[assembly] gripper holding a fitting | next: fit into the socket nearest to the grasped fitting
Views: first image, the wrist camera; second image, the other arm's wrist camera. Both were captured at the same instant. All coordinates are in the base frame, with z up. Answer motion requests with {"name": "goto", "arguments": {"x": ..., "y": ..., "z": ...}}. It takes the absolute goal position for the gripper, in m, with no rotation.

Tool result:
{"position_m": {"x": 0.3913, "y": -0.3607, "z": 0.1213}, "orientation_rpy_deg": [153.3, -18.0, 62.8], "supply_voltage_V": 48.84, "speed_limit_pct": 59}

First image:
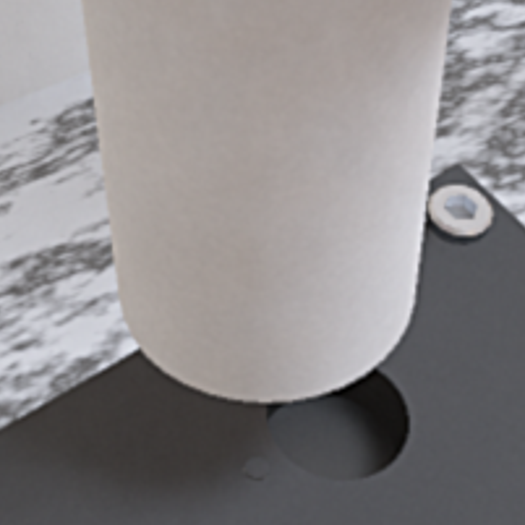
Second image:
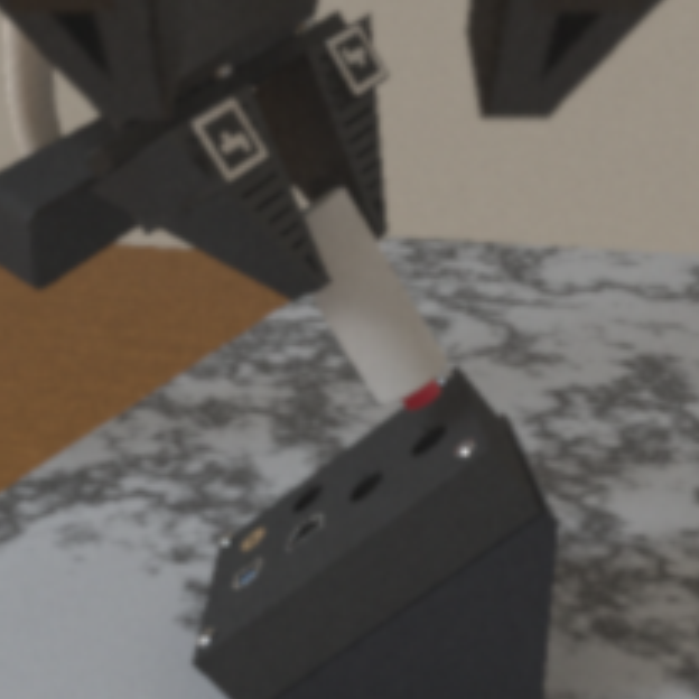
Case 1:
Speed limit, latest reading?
59%
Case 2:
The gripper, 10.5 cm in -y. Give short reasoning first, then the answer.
Now at {"x": 0.3913, "y": -0.3607, "z": 0.1213}
Move by {"x": 0.0000, "y": -0.1050, "z": 0.0000}
x: 0.3913 + 0.0000 = 0.3913
y: -0.3607 - 0.1050 = -0.4657
z: 0.1213 + 0.0000 = 0.1213
So: {"name": "goto", "arguments": {"x": 0.3913, "y": -0.4657, "z": 0.1213}}
